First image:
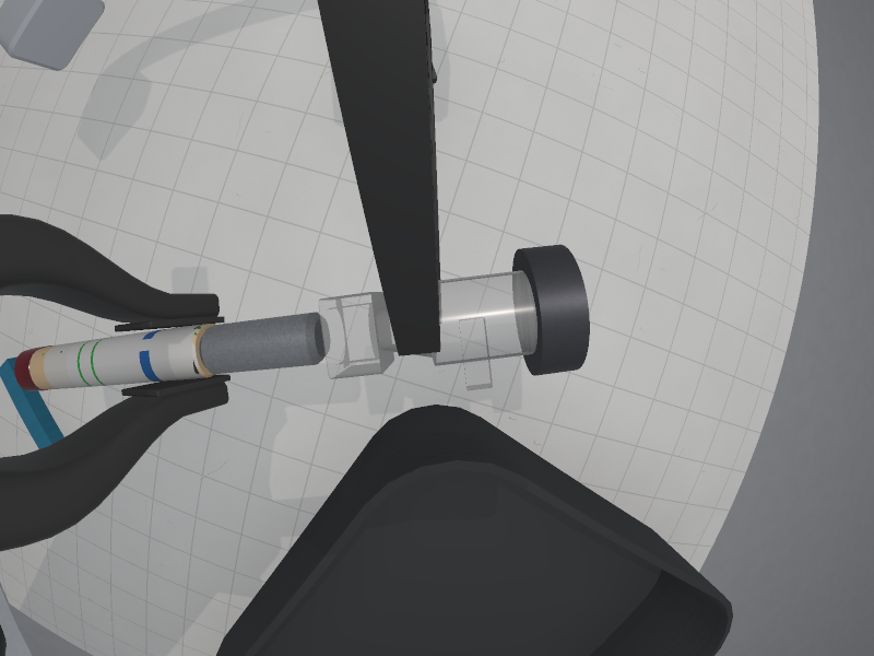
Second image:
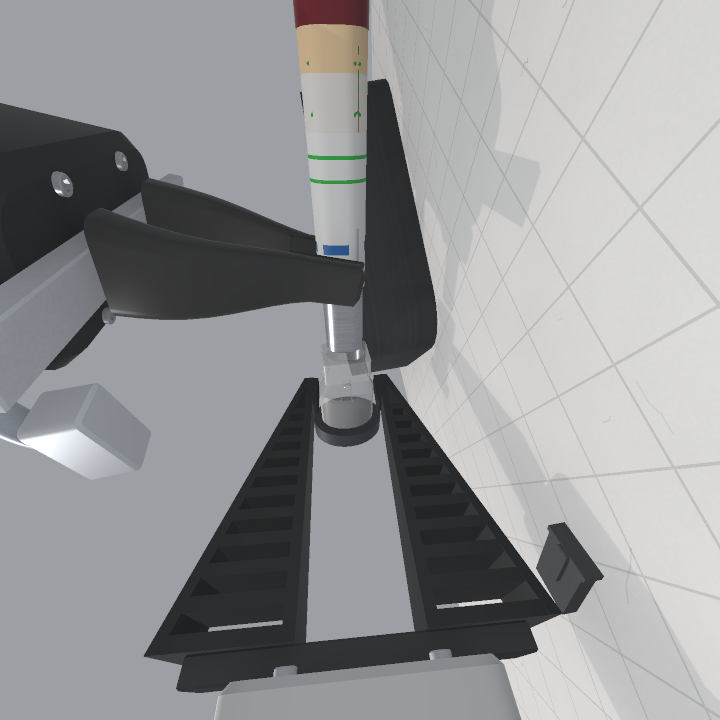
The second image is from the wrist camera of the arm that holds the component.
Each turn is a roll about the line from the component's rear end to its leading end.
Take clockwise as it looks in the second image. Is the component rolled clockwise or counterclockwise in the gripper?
Counterclockwise

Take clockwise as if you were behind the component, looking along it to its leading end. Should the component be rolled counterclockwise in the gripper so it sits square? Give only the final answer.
Yes

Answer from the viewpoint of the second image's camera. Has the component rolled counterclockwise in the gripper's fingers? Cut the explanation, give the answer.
Yes
